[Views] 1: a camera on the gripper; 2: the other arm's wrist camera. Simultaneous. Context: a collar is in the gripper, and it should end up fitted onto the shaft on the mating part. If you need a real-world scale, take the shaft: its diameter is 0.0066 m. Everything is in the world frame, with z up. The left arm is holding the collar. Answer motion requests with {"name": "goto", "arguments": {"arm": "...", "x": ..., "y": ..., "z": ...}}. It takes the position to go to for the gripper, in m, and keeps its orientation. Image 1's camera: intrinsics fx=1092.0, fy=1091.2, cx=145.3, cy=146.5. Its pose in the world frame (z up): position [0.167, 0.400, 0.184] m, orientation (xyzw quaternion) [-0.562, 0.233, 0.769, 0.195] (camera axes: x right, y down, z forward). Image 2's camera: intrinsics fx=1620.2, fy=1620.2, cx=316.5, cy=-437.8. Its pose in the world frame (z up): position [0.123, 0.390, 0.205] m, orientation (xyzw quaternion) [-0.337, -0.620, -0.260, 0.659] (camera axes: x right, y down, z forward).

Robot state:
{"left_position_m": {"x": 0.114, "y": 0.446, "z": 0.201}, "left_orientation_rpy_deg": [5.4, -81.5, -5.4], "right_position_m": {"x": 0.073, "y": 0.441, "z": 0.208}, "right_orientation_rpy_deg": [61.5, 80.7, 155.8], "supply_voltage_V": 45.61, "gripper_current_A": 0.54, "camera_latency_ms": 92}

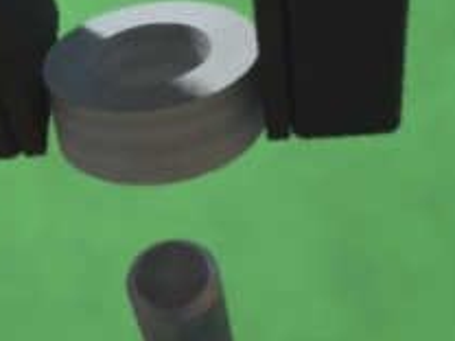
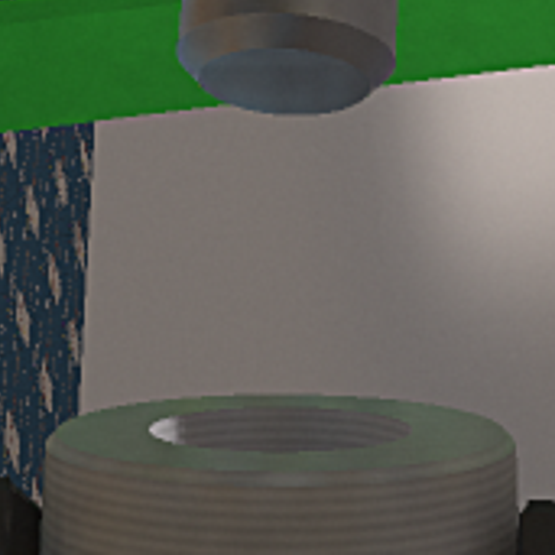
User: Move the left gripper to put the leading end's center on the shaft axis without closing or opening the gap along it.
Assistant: {"name": "goto", "arguments": {"arm": "left", "x": 0.114, "y": 0.439, "z": 0.201}}
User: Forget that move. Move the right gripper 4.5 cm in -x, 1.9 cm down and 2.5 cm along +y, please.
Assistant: {"name": "goto", "arguments": {"arm": "right", "x": 0.028, "y": 0.466, "z": 0.189}}
